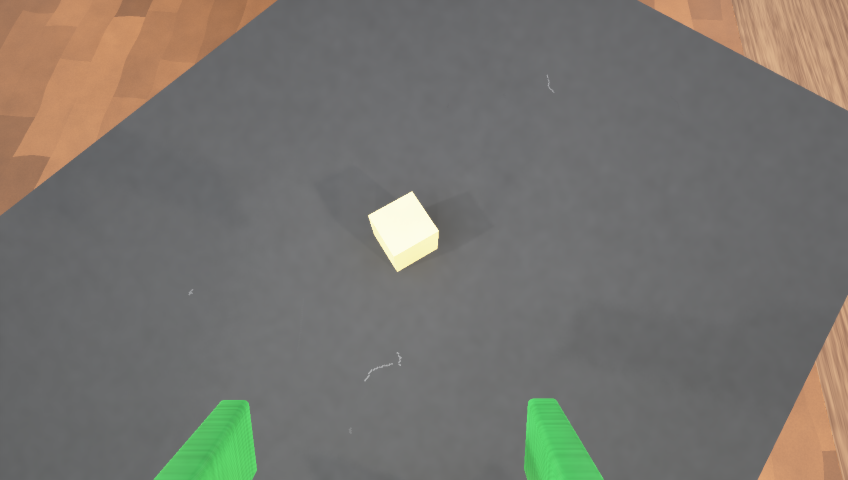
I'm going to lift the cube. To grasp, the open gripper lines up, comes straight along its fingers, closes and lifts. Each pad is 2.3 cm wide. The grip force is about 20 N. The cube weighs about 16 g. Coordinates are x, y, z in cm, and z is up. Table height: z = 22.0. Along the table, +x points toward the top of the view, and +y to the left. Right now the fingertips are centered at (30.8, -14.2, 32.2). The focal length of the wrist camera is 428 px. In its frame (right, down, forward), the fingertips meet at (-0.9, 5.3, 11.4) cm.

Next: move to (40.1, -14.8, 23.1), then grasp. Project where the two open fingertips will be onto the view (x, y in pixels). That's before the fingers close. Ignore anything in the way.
(351, 237) and (486, 236)

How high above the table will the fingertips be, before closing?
1.1 cm

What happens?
It's held firmly, and lifts cleanly.

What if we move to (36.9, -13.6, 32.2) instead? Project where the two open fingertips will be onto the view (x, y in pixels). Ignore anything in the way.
(263, 226) and (492, 224)

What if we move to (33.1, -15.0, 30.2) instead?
(311, 356) and (533, 355)

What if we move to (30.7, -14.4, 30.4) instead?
(281, 438) and (521, 437)

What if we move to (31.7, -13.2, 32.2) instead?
(221, 401) and (486, 400)

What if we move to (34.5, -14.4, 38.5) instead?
(150, 215) and (609, 212)

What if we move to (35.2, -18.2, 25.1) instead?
(413, 321) and (574, 320)
